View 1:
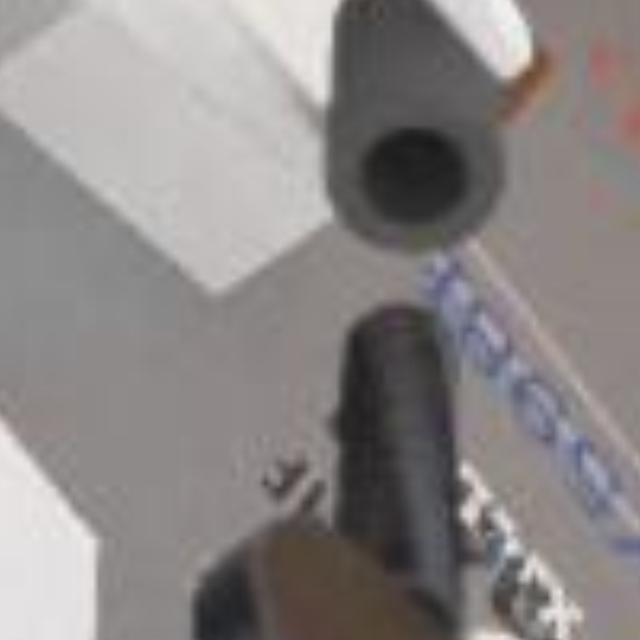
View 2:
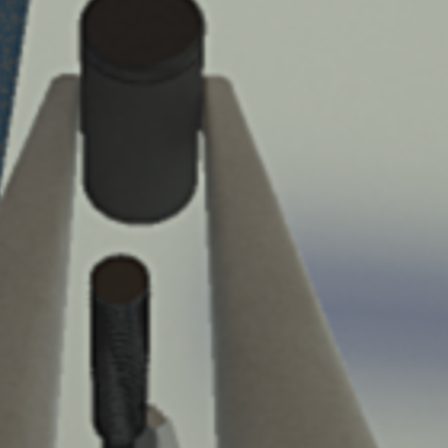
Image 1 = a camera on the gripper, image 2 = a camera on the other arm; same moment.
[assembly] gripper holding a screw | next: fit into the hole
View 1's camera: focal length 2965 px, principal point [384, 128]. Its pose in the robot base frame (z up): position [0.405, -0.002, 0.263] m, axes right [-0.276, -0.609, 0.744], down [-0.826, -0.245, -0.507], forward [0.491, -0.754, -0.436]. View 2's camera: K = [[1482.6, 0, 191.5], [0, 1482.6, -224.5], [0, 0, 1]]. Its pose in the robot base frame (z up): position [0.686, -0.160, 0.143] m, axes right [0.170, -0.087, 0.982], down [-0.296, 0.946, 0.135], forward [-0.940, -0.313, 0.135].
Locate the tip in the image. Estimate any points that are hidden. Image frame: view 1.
[399, 349]
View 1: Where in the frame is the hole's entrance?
[414, 176]
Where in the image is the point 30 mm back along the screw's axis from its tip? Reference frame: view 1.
[396, 607]
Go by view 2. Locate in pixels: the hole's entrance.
[140, 179]
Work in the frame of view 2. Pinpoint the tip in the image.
[120, 278]
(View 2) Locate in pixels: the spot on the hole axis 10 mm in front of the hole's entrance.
[139, 232]
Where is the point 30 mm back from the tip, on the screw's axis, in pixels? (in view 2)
[119, 409]
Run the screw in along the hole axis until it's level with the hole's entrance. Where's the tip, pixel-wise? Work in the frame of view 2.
[120, 170]
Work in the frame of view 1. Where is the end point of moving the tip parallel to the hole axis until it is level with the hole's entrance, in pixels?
[401, 206]
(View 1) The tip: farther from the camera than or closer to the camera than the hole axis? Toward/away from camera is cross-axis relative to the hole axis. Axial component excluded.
farther
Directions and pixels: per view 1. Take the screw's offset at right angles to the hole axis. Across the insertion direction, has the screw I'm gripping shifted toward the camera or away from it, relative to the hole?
It has shifted away from the camera.
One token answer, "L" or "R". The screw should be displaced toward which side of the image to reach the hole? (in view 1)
R
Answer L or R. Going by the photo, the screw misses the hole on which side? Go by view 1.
L
